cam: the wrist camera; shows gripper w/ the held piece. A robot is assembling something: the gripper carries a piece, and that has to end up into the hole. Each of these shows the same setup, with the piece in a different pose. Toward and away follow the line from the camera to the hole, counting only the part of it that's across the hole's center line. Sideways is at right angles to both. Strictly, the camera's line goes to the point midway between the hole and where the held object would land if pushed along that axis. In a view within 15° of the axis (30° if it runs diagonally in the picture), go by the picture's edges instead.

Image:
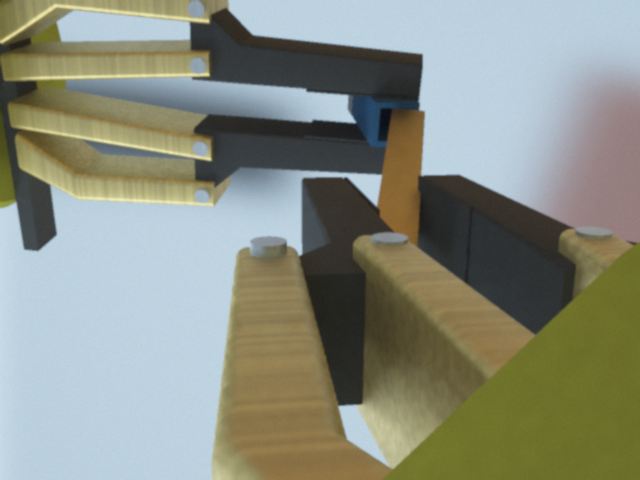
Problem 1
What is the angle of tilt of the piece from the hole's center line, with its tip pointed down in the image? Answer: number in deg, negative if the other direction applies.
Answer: -8
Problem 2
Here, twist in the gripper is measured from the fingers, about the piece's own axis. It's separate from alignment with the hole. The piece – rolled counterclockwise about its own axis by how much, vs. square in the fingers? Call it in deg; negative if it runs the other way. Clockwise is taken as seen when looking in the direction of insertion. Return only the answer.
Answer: 1
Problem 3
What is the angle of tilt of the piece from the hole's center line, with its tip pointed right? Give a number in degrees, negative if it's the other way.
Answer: 16
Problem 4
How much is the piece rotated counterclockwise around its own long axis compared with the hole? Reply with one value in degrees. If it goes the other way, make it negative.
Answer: 1

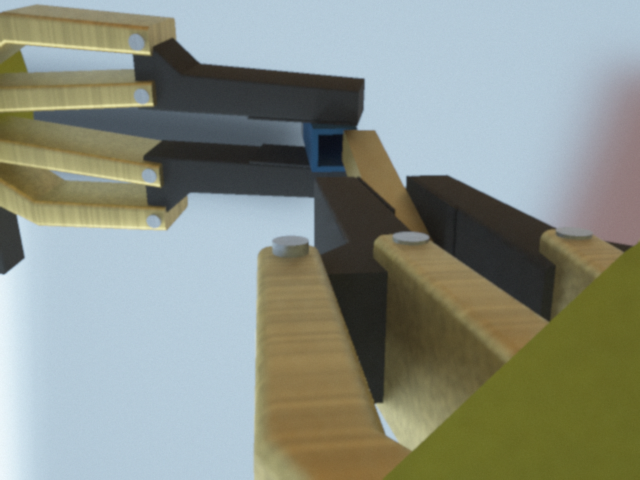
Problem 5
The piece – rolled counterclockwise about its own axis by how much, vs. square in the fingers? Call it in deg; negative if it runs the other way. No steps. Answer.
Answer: 0
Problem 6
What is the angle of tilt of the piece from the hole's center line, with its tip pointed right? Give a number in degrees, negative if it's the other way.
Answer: 2
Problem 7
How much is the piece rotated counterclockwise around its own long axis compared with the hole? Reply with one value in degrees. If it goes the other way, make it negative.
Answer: -1
